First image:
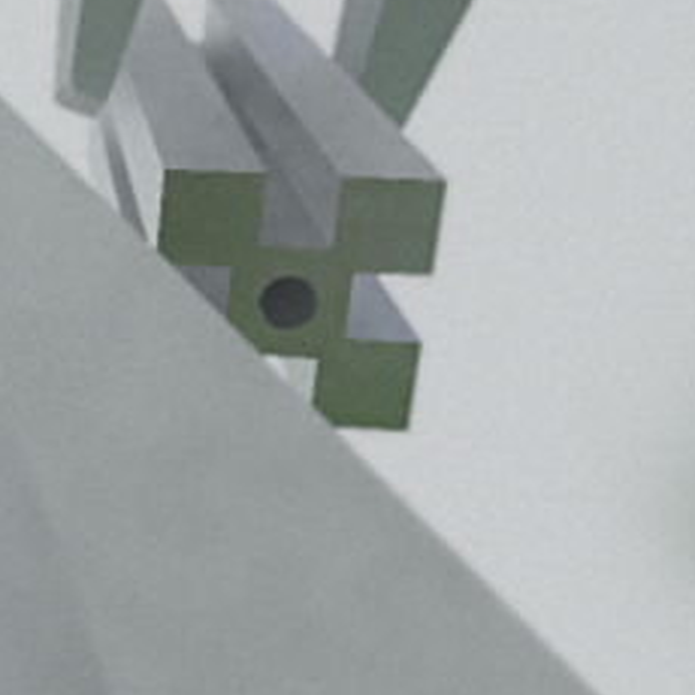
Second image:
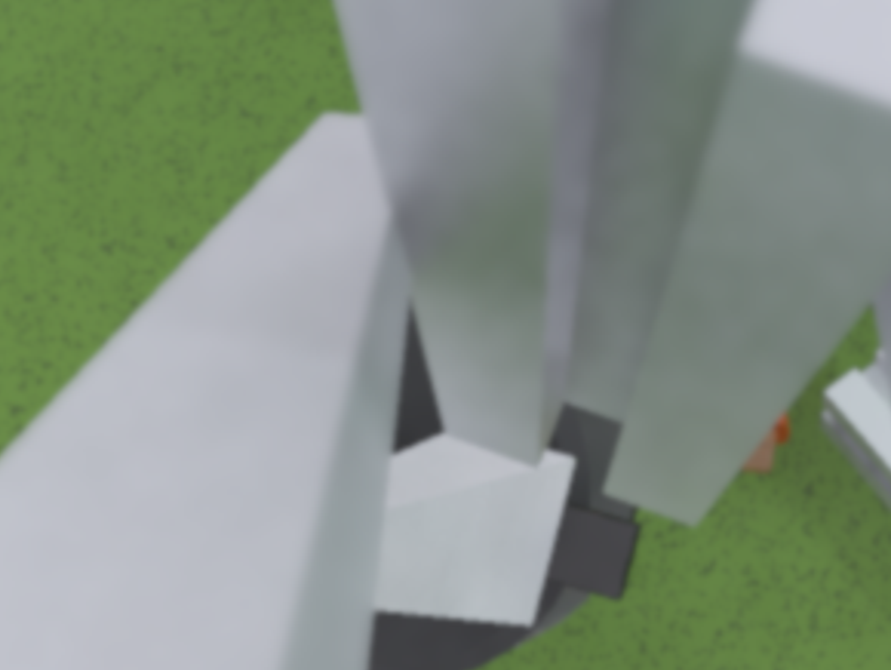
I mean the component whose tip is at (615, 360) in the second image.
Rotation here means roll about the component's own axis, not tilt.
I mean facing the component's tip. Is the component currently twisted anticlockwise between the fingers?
yes
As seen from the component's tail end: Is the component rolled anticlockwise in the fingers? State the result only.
no
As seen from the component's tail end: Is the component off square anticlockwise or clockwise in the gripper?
clockwise
